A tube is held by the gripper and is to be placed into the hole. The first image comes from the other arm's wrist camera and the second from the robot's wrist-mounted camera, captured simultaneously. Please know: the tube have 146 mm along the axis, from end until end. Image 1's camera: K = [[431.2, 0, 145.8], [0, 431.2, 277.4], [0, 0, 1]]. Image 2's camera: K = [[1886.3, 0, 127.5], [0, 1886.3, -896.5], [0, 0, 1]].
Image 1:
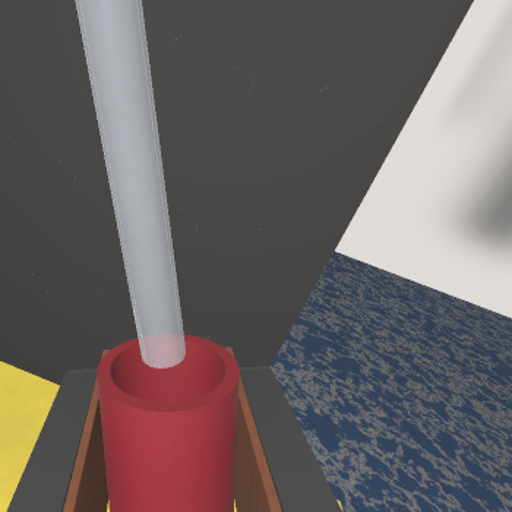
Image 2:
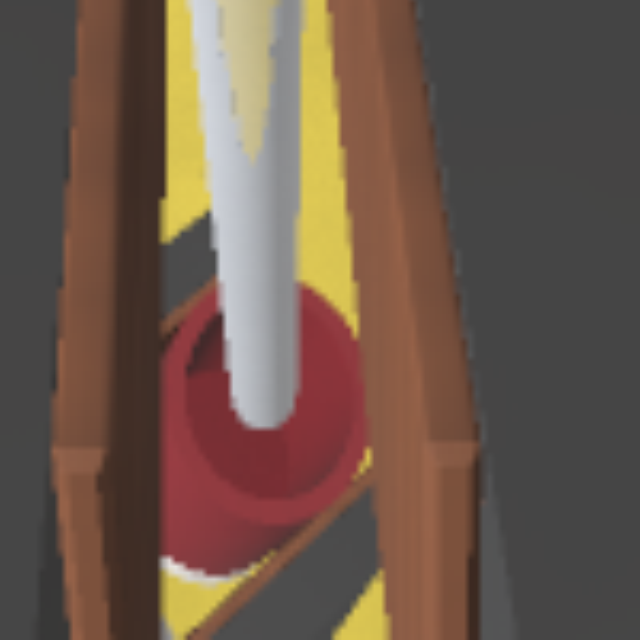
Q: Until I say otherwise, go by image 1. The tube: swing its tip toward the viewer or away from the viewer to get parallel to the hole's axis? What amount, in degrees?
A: 7 degrees toward
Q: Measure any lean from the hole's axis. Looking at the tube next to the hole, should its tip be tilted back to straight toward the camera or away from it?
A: Its tip should be tilted back toward the camera.
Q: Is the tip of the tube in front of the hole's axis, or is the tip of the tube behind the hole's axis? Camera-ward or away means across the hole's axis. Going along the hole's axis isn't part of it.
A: in front
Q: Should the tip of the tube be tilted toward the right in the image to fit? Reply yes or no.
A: no
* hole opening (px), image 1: [167, 366]
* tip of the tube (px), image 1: [163, 353]
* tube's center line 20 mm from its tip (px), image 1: [135, 171]
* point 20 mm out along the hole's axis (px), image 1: [162, 186]
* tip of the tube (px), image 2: [263, 390]
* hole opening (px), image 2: [269, 394]
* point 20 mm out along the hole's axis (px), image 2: [316, 337]
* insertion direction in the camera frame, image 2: [-0.10, 0.68, 0.72]
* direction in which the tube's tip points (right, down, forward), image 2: [0.06, 0.69, 0.72]
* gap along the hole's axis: 2 mm
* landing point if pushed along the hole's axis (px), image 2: [259, 396]
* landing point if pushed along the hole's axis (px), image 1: [164, 370]
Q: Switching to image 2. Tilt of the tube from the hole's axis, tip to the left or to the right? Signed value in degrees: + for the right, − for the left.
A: +9
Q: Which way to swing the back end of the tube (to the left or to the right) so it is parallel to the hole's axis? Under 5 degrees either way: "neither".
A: right
